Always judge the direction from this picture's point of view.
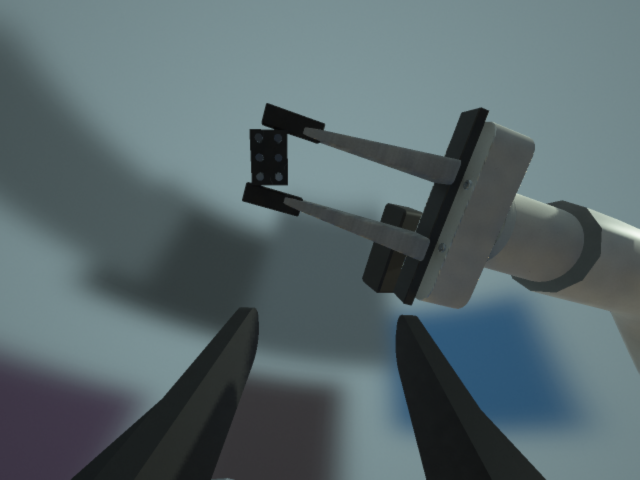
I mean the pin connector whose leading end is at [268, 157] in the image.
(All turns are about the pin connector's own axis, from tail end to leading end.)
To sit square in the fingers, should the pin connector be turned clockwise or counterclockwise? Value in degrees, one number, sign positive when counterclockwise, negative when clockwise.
-16.5

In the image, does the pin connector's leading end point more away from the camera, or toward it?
Toward

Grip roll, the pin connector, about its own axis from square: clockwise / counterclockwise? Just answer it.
Counterclockwise
